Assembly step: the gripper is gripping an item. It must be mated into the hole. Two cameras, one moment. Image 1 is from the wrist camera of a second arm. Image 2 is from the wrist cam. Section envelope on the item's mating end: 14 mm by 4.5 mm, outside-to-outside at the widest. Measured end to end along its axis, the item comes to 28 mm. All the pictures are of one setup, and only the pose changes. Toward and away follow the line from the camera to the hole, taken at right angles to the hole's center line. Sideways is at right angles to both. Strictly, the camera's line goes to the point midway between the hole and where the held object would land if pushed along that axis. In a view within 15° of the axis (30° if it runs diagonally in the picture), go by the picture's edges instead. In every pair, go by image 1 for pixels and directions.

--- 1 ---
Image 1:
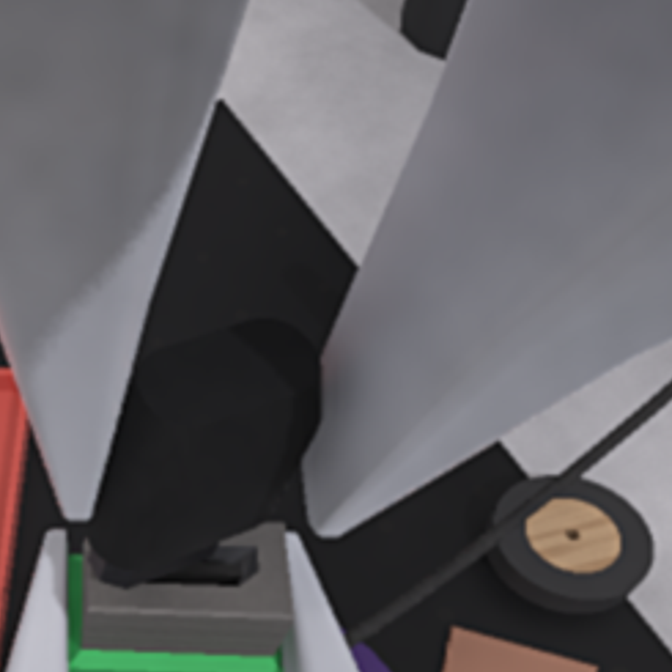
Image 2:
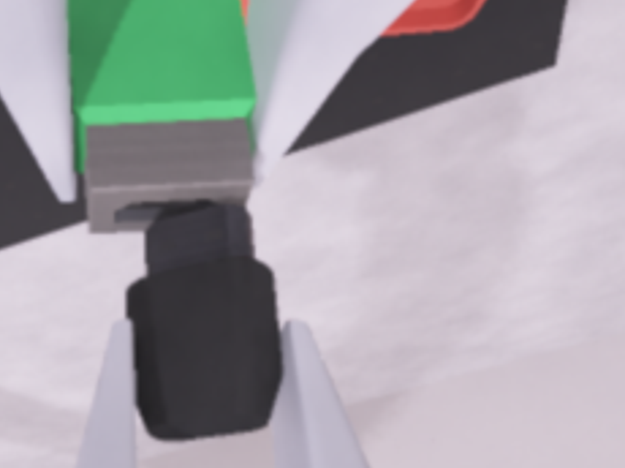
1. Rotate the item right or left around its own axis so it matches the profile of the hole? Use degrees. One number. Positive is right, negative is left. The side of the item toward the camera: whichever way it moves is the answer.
-26.7

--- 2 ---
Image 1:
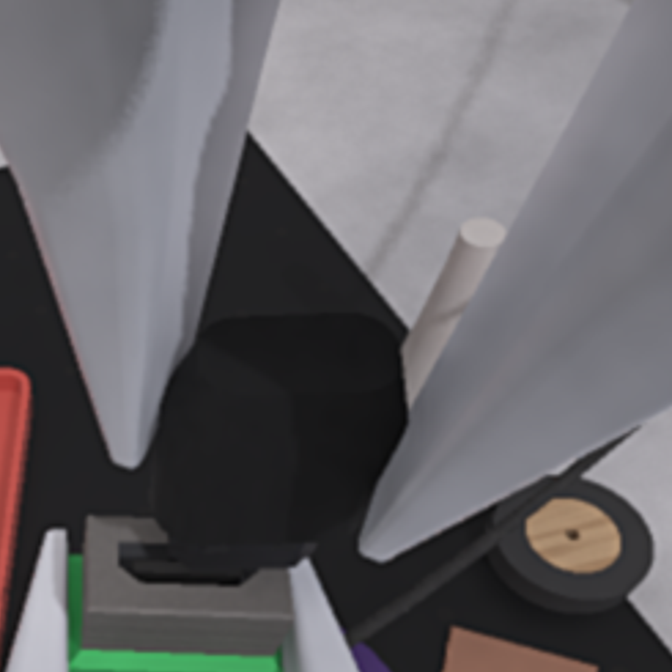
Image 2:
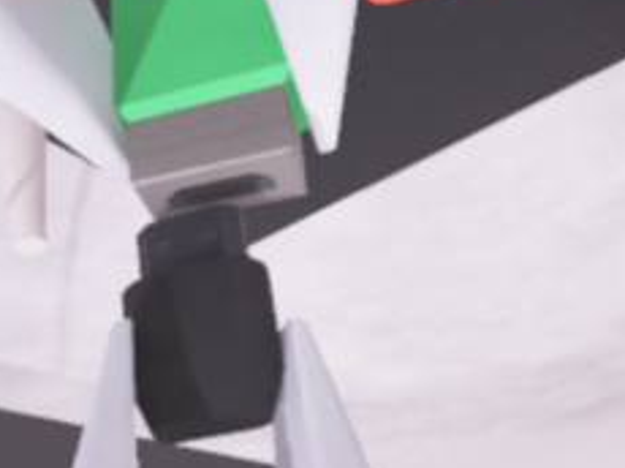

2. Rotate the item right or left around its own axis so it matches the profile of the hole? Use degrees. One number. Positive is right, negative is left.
-2.3

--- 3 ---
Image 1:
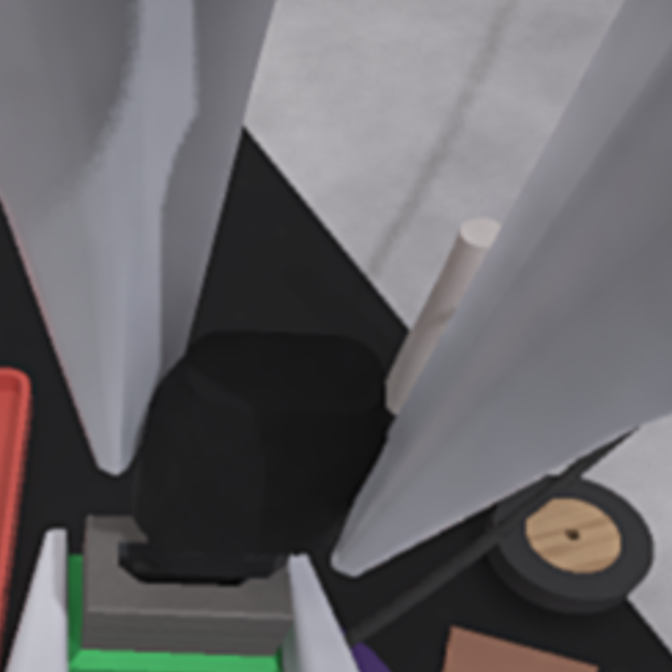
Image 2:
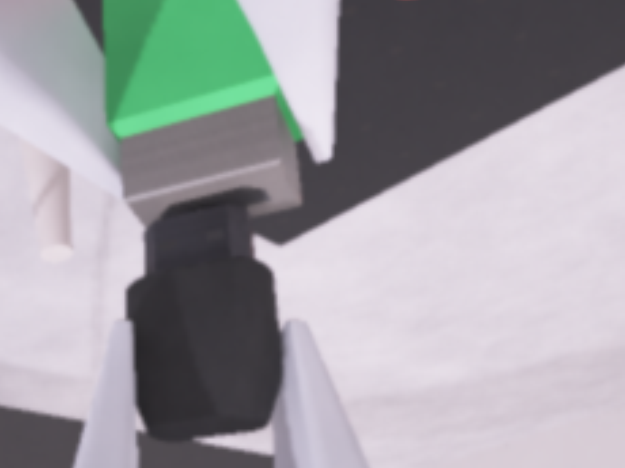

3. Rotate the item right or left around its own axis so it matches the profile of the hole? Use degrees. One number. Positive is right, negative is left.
1.1

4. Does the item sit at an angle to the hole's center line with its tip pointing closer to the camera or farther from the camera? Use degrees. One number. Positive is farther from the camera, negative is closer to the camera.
0.0

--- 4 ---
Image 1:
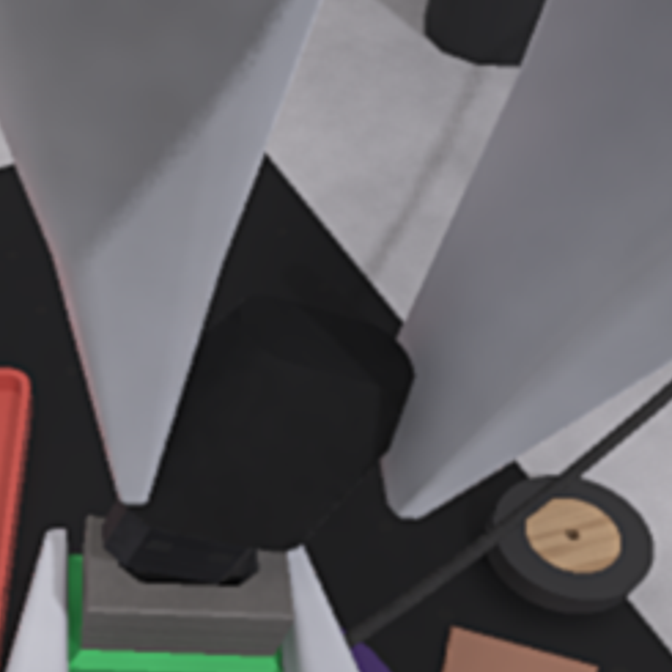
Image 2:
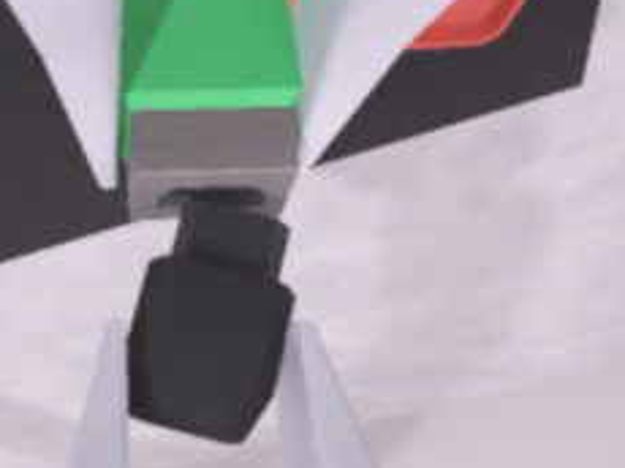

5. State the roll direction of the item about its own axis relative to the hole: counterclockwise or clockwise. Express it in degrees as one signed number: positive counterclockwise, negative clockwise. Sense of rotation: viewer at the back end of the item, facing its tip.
1.4

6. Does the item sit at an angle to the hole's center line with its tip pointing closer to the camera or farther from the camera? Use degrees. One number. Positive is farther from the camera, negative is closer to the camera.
-12.9

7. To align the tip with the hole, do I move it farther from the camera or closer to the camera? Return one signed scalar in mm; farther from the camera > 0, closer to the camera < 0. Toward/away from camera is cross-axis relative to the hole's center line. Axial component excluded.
2.2

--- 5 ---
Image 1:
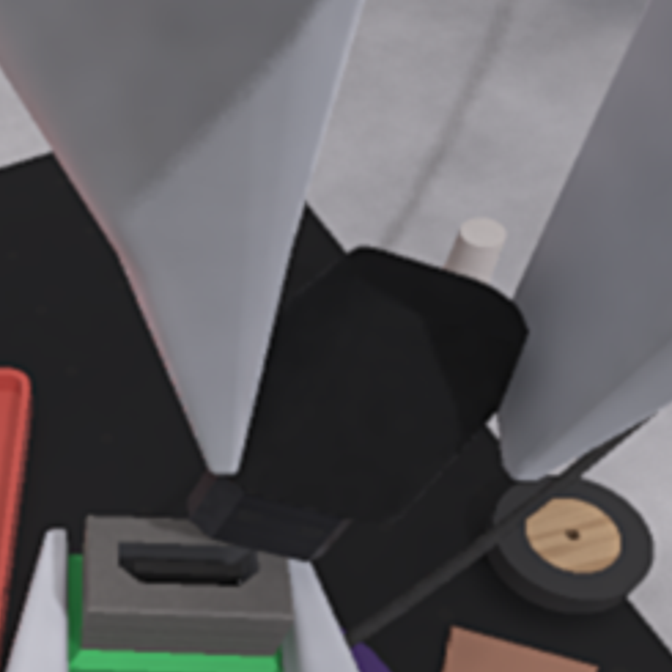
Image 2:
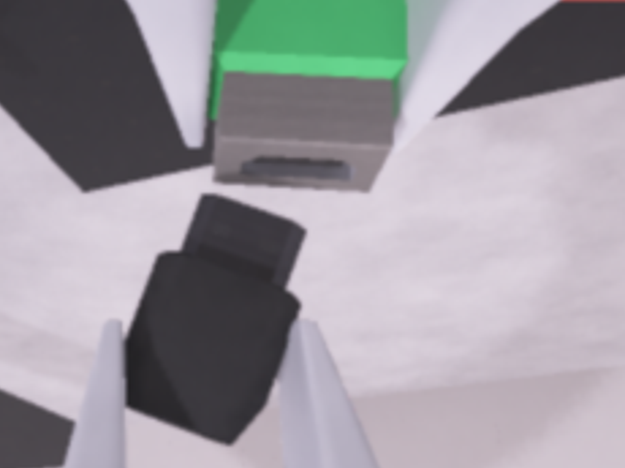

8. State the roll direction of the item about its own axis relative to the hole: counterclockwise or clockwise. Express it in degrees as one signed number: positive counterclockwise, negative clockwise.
-2.4

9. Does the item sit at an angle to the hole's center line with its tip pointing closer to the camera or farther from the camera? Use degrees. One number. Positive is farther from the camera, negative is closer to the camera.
-15.6
